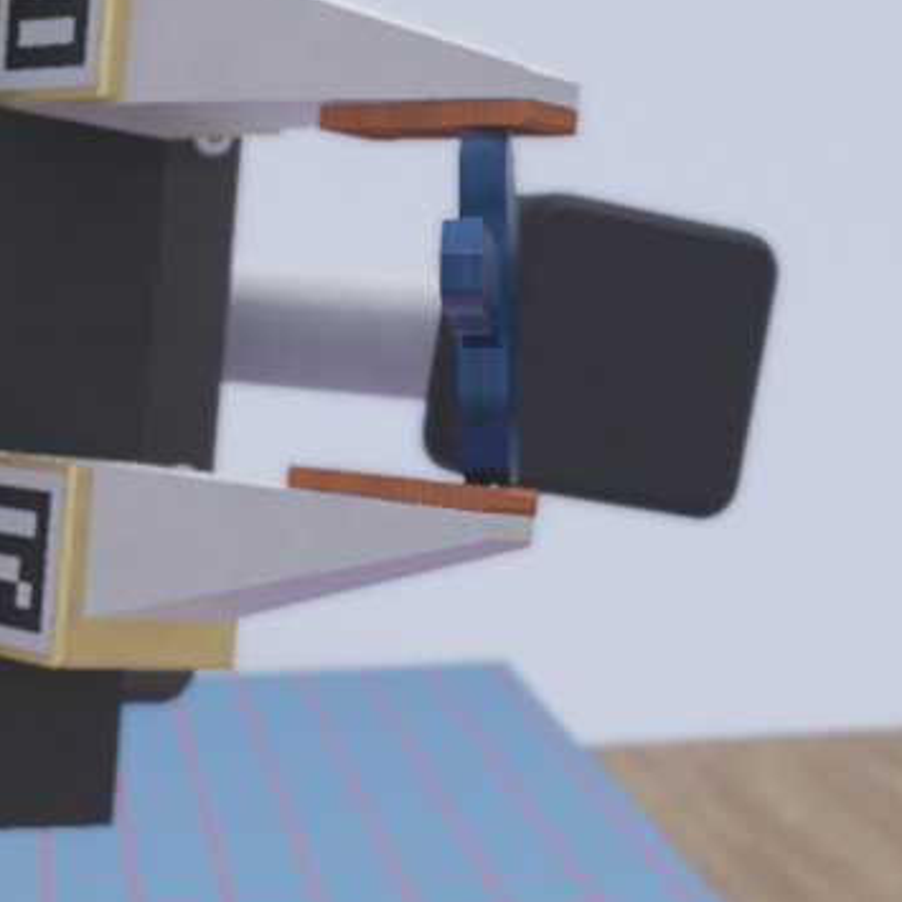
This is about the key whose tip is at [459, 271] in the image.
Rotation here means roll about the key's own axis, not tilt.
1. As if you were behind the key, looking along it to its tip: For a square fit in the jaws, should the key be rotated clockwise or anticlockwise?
anticlockwise

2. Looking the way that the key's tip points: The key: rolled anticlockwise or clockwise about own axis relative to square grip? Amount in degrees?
clockwise, 6.3°

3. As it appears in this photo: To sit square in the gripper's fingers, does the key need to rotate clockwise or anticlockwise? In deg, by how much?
clockwise, 6.3°
